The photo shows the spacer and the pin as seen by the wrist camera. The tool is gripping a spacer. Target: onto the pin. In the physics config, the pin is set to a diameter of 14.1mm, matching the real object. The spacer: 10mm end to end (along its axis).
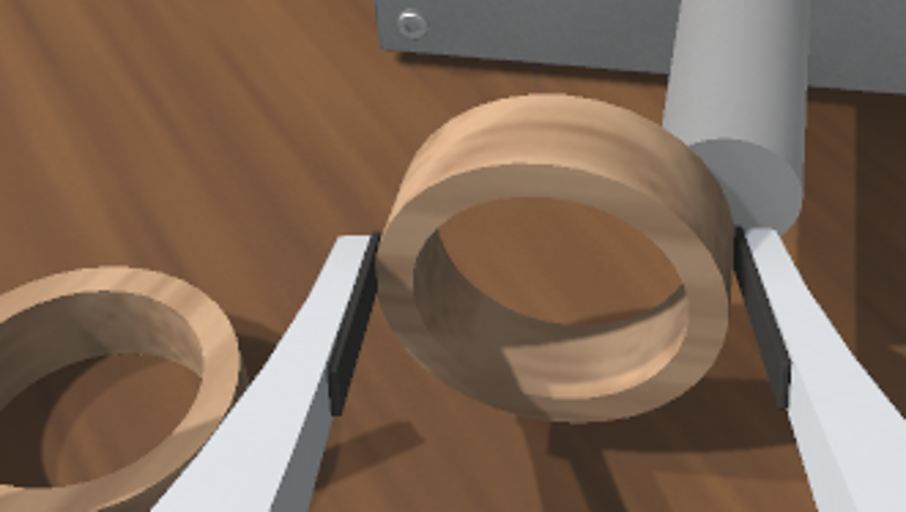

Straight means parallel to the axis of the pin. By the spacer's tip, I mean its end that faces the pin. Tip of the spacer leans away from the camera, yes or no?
Yes

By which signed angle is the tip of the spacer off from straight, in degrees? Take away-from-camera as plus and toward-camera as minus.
+2°

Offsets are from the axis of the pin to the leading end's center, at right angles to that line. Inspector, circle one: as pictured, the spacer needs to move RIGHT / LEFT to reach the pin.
Right

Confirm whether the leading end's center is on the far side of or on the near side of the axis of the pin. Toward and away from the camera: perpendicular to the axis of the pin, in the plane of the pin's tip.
Far side
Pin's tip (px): (726, 197)
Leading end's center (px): (565, 231)
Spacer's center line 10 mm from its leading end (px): (549, 303)
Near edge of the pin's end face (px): (739, 139)
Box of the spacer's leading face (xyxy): [401, 92, 734, 349]
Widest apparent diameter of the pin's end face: 150 px
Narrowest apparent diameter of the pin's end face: 111 px
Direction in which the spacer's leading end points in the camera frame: [0.15, -0.68, 0.71]
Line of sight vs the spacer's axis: 42°
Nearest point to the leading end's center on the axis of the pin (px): (725, 211)
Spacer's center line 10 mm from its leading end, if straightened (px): (549, 307)
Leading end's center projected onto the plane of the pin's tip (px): (568, 217)
